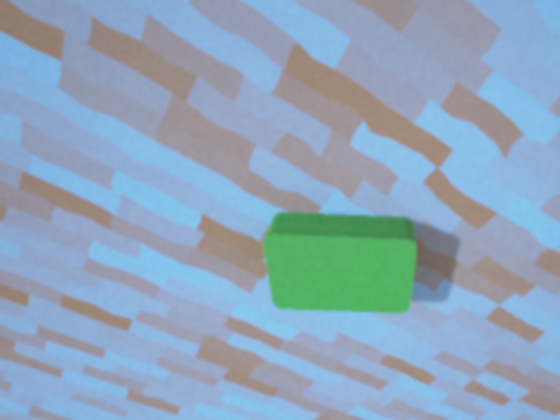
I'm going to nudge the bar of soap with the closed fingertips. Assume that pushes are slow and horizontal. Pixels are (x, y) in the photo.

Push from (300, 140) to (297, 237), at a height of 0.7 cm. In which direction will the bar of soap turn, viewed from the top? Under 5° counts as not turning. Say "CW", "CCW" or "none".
CCW
